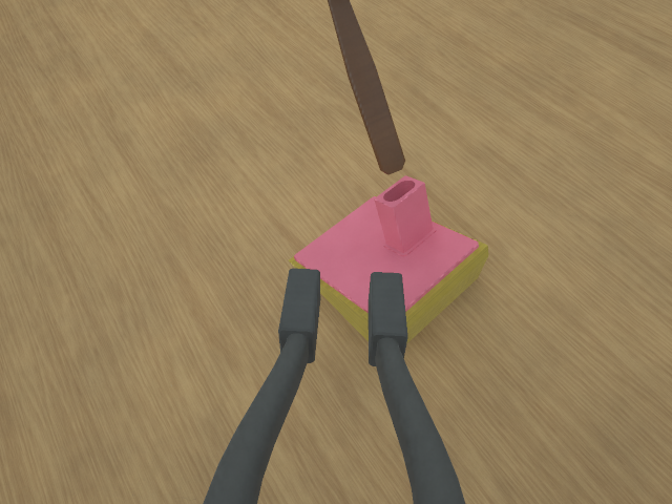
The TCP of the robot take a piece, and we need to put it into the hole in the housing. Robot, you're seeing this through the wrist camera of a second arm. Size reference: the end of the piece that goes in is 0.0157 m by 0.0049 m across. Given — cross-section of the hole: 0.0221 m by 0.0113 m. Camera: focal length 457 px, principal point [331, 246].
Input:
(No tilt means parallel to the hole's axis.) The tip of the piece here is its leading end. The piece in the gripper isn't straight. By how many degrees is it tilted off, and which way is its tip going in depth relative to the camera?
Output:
13°, tip toward the camera
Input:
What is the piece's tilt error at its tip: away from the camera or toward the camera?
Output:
The tip is off by 13° toward the camera.
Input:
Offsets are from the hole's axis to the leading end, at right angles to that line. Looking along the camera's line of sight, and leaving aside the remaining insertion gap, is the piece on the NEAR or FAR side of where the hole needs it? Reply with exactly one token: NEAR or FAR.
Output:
FAR
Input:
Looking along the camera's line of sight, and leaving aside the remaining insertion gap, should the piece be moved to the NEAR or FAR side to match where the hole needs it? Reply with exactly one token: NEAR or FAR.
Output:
NEAR
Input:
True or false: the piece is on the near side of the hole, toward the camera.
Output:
False
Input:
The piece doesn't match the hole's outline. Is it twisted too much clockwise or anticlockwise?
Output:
clockwise
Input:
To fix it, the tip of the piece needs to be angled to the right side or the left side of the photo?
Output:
It needs to be angled to the left side.
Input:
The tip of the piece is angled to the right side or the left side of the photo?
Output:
It is angled to the right side.
